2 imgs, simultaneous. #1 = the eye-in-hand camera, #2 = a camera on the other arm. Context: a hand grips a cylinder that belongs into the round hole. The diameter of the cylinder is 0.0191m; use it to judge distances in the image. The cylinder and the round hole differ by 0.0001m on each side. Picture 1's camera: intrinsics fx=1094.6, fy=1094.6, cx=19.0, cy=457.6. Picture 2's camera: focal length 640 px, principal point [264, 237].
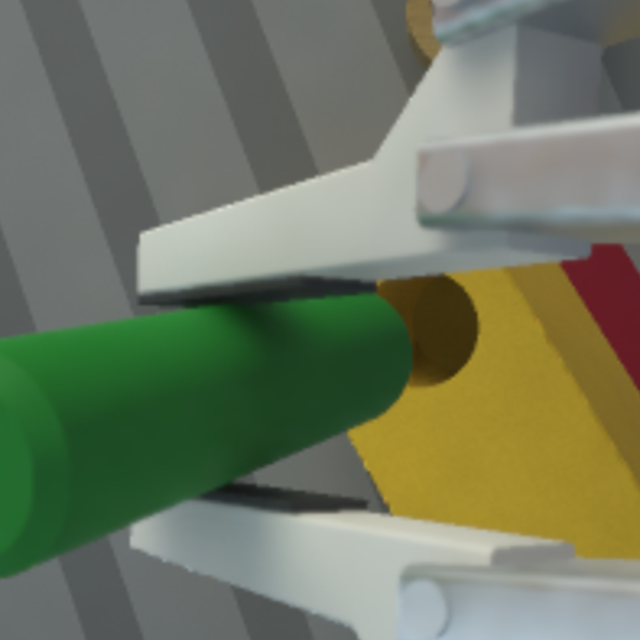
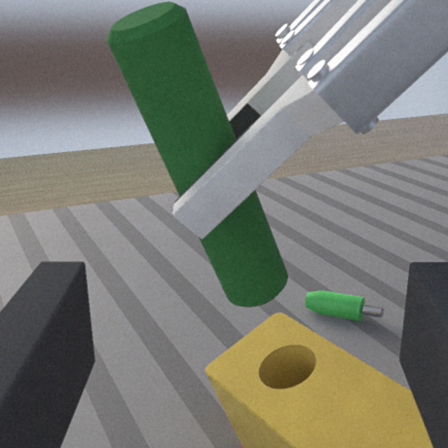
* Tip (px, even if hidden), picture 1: [347, 355]
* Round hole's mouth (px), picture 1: [416, 329]
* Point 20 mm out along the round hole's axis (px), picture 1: [374, 336]
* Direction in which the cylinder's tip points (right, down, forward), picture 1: [0.61, -0.18, 0.78]
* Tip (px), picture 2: [258, 288]
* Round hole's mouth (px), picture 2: [287, 366]
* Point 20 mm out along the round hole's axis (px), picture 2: [268, 320]
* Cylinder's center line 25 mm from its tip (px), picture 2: [230, 221]
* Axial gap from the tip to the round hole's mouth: 33.7 mm
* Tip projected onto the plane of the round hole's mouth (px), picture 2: [290, 368]
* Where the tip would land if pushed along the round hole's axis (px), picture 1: [422, 339]

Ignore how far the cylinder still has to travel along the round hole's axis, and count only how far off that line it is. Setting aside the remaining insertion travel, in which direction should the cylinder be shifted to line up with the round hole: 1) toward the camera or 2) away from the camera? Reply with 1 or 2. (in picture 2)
2

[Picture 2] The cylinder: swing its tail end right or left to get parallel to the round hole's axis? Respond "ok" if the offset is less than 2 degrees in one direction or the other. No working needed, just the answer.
ok

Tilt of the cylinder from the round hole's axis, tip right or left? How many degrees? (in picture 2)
Right, 1 degree

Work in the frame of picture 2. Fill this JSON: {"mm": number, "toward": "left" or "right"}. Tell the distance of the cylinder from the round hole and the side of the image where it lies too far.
{"mm": 0.8, "toward": "right"}

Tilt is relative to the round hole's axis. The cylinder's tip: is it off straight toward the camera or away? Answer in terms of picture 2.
Away, by 2°.

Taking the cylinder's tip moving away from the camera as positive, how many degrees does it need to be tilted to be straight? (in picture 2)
-2°
